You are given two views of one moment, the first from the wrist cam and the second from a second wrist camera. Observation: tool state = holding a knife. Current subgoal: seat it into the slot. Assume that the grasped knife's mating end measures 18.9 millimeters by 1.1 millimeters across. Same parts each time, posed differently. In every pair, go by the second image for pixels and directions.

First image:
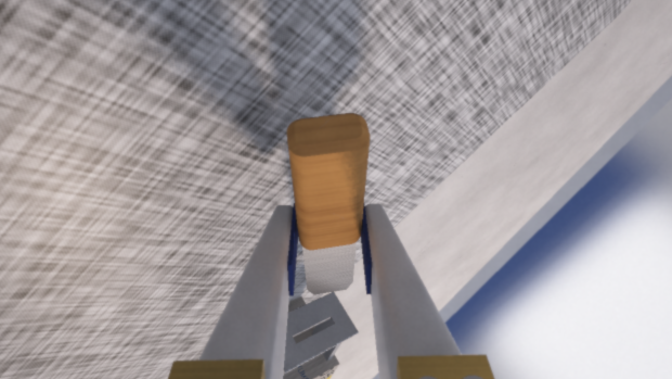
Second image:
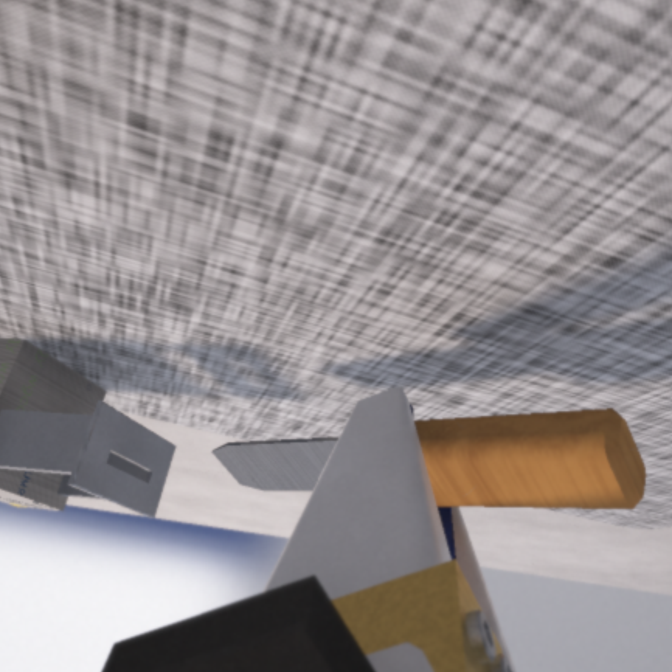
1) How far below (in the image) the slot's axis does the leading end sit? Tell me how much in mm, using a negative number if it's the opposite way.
-2
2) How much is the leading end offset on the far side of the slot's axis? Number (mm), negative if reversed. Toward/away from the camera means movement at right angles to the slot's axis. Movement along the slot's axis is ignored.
0
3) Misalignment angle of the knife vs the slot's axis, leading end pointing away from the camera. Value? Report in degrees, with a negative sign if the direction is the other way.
20

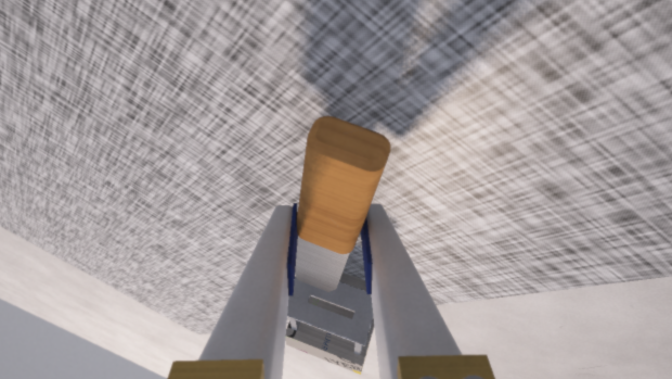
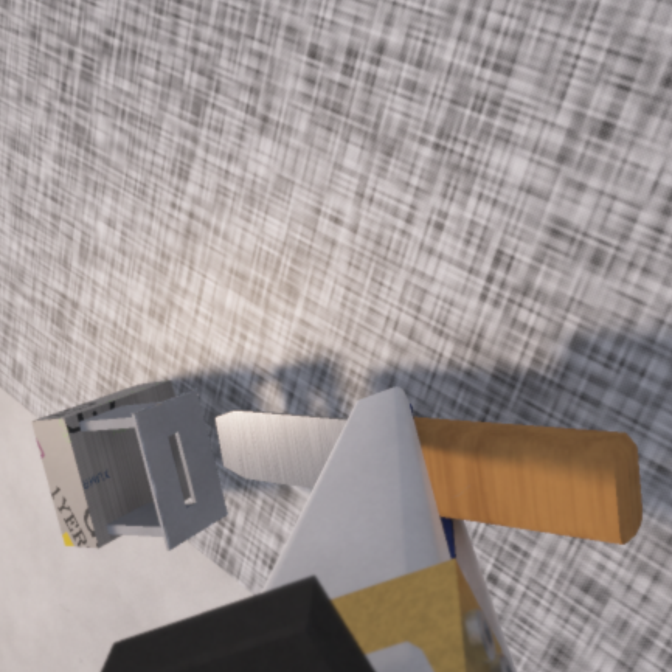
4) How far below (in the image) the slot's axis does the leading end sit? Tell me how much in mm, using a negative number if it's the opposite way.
-7
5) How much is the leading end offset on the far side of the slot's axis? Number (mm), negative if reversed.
-3
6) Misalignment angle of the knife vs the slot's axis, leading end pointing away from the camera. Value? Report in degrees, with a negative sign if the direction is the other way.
-2

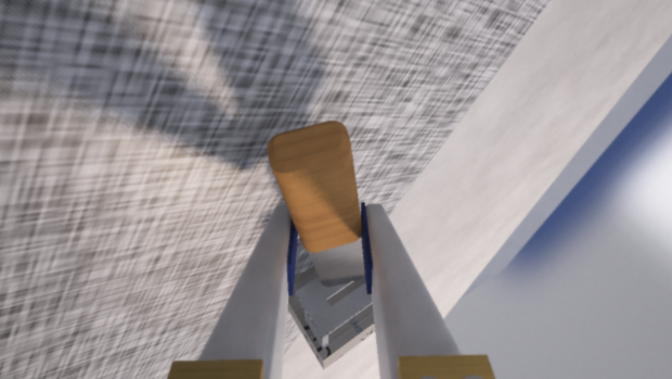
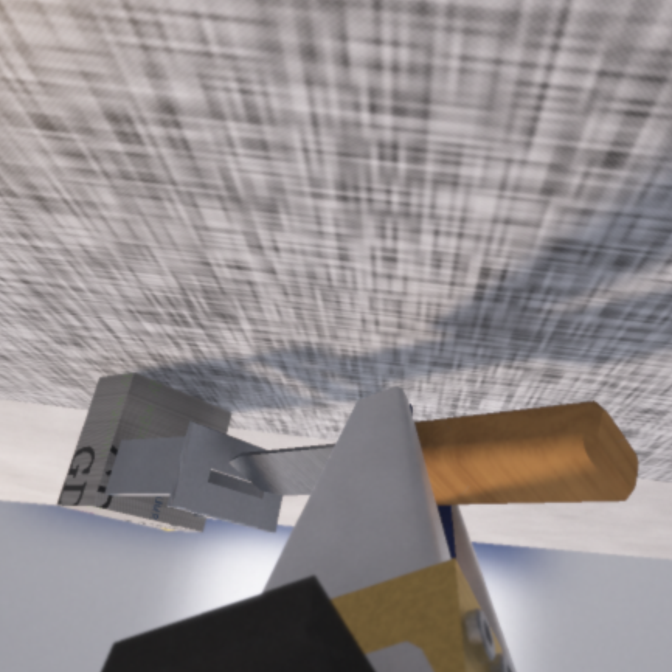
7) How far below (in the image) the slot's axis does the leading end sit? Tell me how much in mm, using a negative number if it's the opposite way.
-2
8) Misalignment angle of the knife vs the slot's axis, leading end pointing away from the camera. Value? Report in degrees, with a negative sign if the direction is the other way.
7

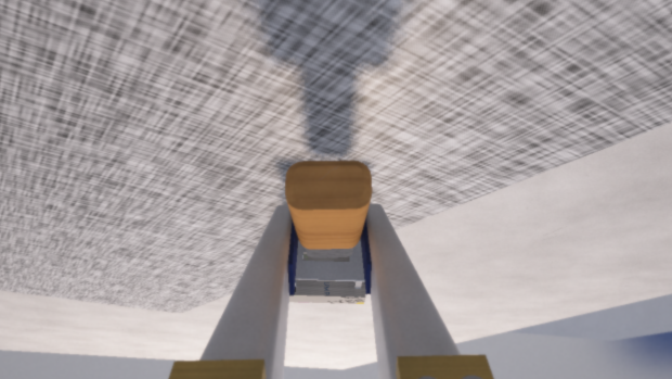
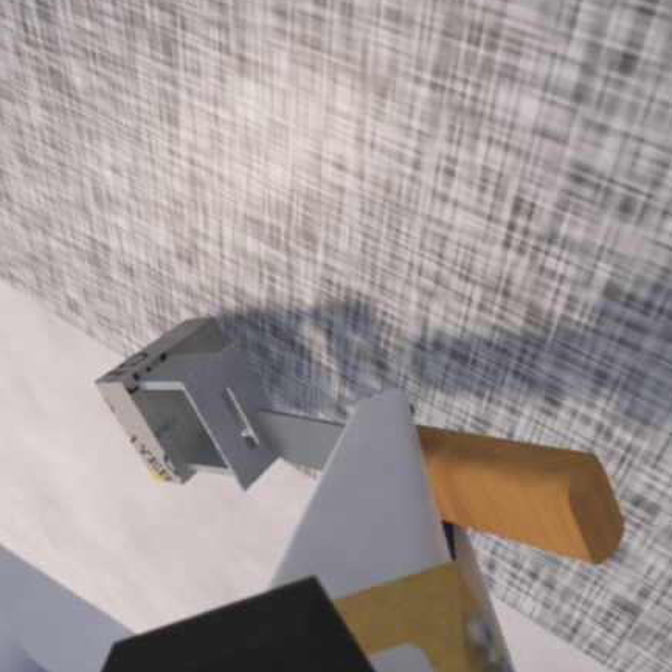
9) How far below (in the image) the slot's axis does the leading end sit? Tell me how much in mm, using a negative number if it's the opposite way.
3
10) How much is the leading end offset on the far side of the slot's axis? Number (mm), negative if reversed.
-1
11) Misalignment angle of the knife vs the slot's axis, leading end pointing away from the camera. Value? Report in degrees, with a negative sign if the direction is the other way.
5
